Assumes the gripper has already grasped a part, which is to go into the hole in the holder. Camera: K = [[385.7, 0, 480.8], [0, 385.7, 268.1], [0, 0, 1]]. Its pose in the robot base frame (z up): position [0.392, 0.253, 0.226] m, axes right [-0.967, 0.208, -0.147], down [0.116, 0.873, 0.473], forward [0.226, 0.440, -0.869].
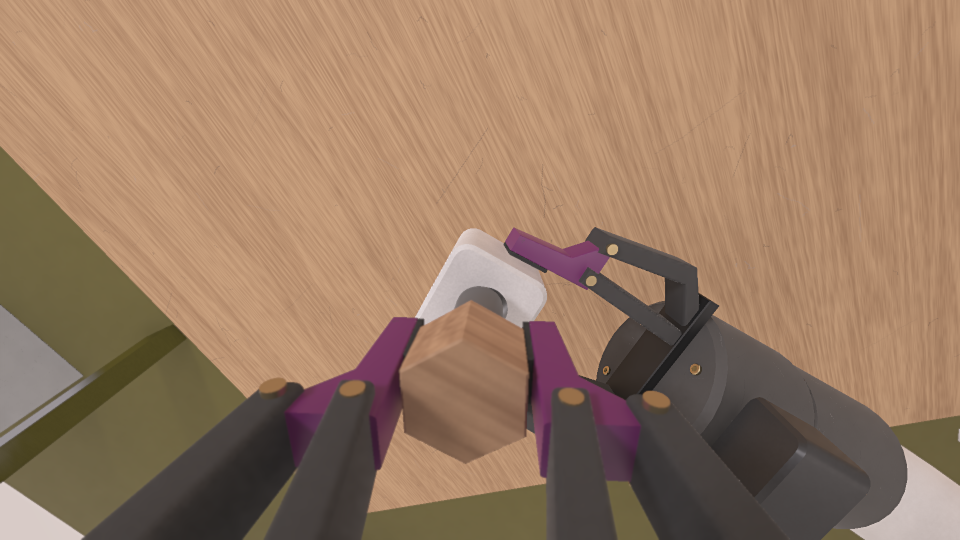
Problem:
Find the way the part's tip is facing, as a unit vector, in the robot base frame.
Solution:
[0.13, 0.20, -0.97]
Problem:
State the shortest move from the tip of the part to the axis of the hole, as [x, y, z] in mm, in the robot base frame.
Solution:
[-1.2, 2.6, 0.4]
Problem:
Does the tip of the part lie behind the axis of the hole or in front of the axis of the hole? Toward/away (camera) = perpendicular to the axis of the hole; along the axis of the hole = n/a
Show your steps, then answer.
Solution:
Tip at [479, 308], hole at [484, 309]
Gap along the axis ≈ 5.8 mm
Pushed straight in, it lands at [480, 302]
Its miss has a component of 5.8 px toward the viewer
Scale that way ≈ 2.63 px/mm
Offset = 5.8 / 2.63 = 2.2 mm
Final answer: in front
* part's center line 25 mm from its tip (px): [474, 341]
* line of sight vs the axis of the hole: 21°
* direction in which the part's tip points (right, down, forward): [0.05, -0.27, 0.96]
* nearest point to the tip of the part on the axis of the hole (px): [484, 315]
